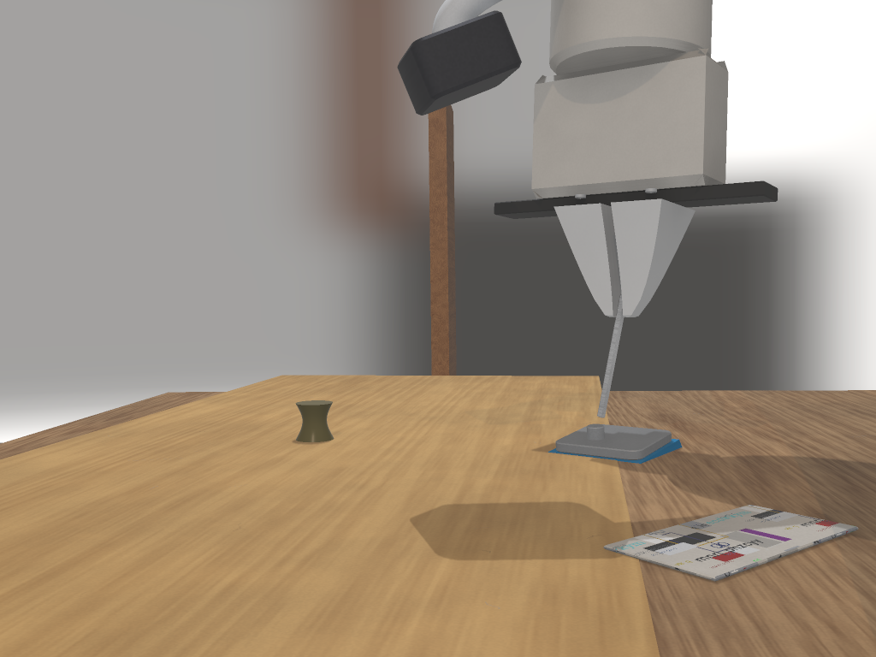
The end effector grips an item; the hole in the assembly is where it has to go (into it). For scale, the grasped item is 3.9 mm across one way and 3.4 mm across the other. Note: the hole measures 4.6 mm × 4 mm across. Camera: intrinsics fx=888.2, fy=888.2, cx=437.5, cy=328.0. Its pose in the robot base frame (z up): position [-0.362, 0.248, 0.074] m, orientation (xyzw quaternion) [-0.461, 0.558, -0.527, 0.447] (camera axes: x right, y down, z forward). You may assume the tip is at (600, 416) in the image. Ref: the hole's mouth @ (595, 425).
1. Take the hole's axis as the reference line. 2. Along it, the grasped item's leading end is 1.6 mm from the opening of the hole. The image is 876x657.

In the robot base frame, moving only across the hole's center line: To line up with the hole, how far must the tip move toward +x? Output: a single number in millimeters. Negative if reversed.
-9
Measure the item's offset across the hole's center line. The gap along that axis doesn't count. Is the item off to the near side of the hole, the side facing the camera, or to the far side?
far
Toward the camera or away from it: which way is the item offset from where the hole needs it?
Away
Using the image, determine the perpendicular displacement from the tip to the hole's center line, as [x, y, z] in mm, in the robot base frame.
[-8.6, 5.9, -0.9]
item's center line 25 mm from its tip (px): (611, 363)
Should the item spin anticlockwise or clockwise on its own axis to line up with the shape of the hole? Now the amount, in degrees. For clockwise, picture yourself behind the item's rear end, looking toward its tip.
Unclear from this view: probably between 36 deg clockwise and 18 deg anticlockwise. I'd look again from closer, or from another side.
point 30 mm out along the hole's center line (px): (592, 359)
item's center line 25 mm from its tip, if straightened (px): (598, 363)
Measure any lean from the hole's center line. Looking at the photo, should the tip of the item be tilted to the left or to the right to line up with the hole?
To the right.
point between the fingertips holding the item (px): (621, 317)
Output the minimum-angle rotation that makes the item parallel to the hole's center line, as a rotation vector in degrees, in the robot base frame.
[-13, 3, -1]
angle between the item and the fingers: 11 deg
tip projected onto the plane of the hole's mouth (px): (601, 420)
